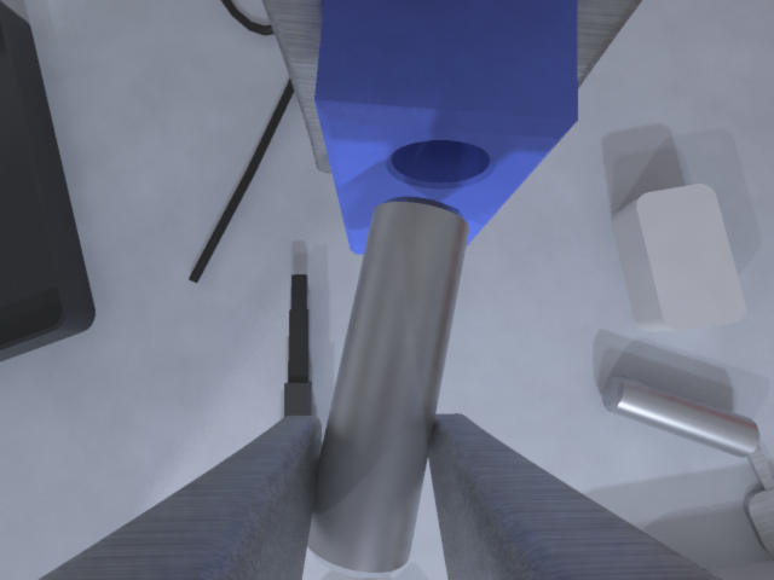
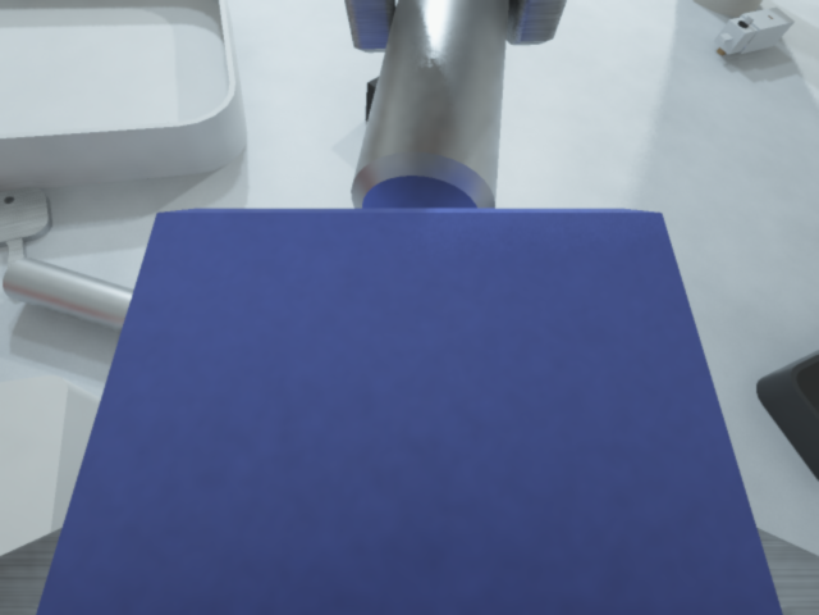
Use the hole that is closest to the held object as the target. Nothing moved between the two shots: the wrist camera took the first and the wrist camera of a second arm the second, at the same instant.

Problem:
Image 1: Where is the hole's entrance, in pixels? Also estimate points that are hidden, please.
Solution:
[439, 167]
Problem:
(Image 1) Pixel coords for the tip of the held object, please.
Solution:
[422, 212]
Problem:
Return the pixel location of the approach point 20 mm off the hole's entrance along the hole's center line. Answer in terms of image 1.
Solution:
[434, 278]
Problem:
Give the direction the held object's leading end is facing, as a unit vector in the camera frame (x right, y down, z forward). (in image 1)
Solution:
[0.20, -0.97, 0.14]
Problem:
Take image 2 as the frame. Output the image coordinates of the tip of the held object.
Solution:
[420, 217]
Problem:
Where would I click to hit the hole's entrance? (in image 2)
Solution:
[397, 281]
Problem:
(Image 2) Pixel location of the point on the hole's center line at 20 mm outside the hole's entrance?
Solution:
[399, 141]
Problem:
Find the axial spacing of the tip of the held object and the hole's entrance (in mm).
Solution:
8.4 mm
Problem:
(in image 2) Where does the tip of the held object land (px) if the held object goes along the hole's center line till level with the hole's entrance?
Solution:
[421, 282]
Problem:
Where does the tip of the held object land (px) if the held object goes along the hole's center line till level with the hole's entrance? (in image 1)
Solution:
[425, 167]
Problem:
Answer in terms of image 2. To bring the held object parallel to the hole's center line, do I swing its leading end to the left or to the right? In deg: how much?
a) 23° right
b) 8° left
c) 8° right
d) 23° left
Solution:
c
